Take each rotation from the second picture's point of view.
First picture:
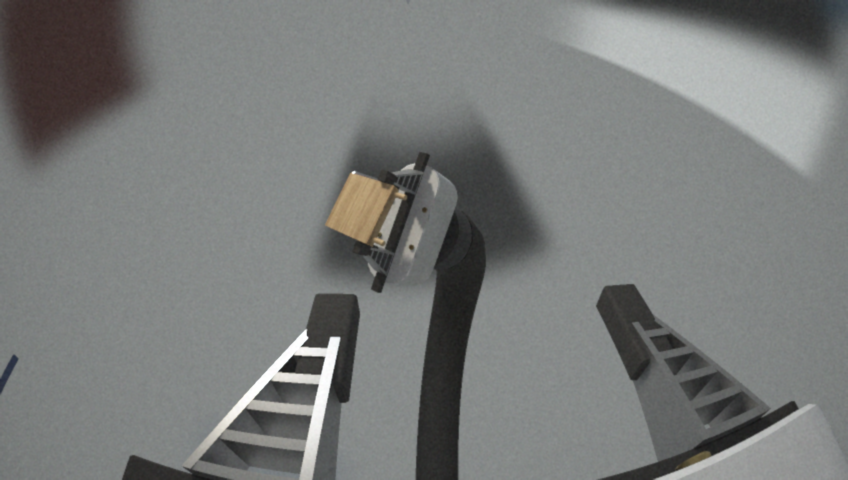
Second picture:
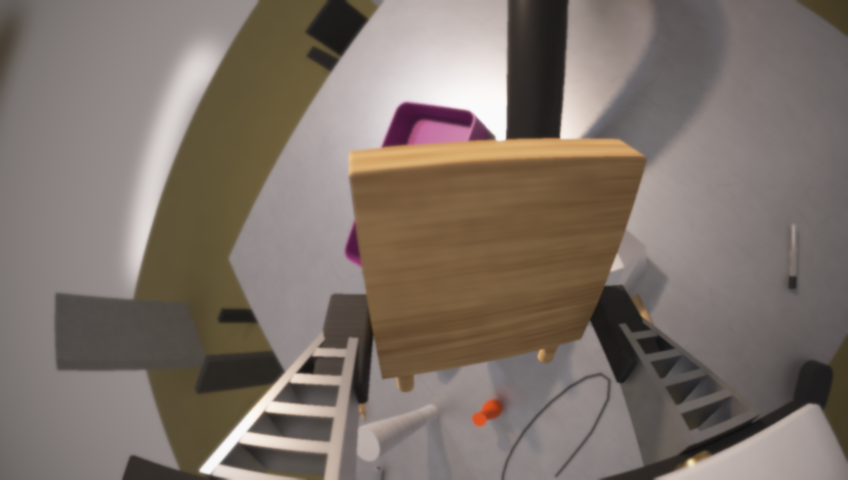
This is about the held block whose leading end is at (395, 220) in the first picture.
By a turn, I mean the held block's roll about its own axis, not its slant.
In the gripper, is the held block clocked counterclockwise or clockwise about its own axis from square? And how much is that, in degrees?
counterclockwise, 9.0°
